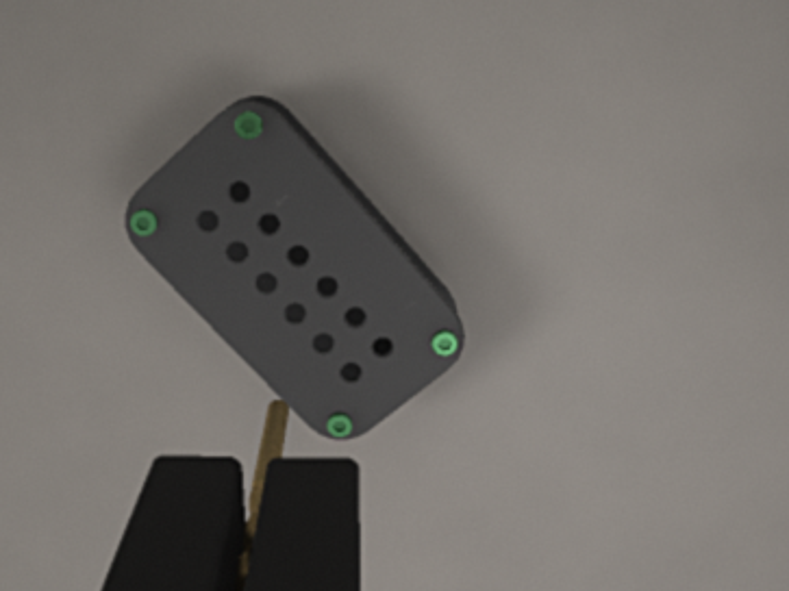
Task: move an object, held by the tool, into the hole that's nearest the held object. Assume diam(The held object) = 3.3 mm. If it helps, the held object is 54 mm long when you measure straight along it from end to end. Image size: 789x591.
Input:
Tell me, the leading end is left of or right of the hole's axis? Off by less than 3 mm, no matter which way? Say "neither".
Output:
neither
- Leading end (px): [278, 408]
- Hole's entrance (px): [295, 313]
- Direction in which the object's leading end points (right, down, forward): [-0.01, -0.39, 0.92]
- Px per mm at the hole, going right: 5.1
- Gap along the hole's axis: 42.0 mm
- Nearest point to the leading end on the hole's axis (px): [278, 405]
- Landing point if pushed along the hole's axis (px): [295, 316]
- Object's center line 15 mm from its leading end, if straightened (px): [270, 455]
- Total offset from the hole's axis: 0.6 mm
